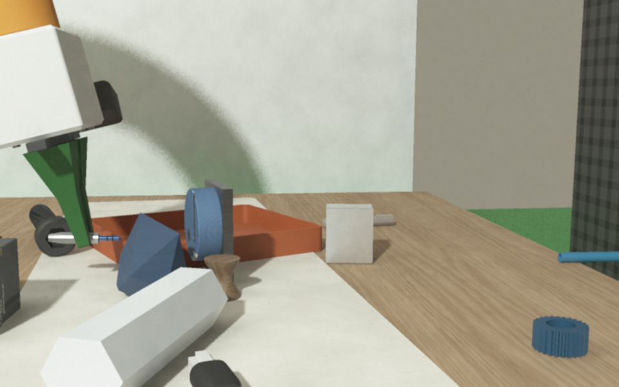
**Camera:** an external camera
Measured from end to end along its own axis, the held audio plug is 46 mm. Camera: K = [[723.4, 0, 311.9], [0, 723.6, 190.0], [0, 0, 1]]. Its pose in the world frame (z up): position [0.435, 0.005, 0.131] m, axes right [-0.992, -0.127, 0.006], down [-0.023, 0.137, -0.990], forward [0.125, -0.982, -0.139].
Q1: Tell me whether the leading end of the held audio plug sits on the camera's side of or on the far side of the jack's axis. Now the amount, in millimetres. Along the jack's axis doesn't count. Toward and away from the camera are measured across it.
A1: Hard to tell from this view: probably between 9.0 mm to the camera's side and 7.0 mm to the far side. A closer look or another angle would help.
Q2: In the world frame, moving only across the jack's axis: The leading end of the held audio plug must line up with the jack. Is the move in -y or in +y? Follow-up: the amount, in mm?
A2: Hard to tell from this view: probably between 10.0 mm -y and 3.0 mm +y. I'd look again from closer, or from another side.
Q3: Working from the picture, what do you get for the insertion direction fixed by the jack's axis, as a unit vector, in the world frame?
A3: [-0.88, -0.47, 0.00]
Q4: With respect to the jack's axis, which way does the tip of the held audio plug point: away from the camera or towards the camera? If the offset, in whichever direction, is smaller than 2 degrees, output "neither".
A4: Towards
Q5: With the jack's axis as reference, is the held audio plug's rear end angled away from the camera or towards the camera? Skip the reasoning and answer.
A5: Away
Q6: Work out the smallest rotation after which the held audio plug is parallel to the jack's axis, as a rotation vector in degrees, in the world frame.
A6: [-1, 1, 13]
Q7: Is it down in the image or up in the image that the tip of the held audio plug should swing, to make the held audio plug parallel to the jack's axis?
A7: Up
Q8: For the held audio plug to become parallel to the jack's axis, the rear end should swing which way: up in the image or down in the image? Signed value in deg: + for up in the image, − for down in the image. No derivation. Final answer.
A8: -4
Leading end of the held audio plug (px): (120, 238)
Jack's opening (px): (188, 234)
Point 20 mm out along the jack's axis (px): (159, 236)
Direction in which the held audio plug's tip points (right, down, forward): [0.99, 0.01, 0.13]
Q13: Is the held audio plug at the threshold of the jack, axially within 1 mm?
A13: No
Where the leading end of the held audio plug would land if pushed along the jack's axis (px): (188, 233)
